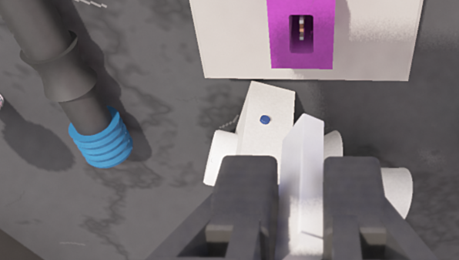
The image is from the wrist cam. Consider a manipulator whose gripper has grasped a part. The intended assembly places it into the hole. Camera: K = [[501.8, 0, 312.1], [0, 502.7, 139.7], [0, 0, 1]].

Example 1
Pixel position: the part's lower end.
x=302, y=130
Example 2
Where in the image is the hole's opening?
x=301, y=34
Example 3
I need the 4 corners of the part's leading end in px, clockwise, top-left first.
x=303, y=112, x=324, y=120, x=301, y=148, x=281, y=140
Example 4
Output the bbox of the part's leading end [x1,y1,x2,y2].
[281, 112, 324, 148]
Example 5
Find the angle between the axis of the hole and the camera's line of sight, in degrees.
36
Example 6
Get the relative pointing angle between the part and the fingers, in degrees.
15
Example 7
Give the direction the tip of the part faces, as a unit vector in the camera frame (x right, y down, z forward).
[0.02, -0.74, 0.68]
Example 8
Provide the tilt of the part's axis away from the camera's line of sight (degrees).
46
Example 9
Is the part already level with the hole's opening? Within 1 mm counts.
No
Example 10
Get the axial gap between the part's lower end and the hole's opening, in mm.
17.7
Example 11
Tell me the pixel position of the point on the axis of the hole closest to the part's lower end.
x=298, y=93
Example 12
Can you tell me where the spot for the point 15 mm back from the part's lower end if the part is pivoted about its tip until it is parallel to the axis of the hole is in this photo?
x=299, y=193
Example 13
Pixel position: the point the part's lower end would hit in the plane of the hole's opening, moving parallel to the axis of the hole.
x=305, y=71
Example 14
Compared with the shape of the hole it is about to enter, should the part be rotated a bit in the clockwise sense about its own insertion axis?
No
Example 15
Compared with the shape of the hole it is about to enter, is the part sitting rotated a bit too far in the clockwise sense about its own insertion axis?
Yes
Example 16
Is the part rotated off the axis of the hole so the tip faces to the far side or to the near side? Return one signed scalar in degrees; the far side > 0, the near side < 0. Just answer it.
0
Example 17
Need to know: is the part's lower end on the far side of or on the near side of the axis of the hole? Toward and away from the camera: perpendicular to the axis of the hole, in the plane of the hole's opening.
Far side
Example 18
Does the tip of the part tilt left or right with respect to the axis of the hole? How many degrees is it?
0°
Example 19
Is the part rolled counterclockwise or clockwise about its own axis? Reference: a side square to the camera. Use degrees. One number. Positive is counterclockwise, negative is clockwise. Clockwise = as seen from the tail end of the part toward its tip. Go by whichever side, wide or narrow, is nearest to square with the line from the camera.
-27
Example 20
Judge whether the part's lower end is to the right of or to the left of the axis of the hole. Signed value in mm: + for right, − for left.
+1.1
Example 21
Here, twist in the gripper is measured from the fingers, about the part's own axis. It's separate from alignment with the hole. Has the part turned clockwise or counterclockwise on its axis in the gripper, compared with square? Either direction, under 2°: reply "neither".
Clockwise
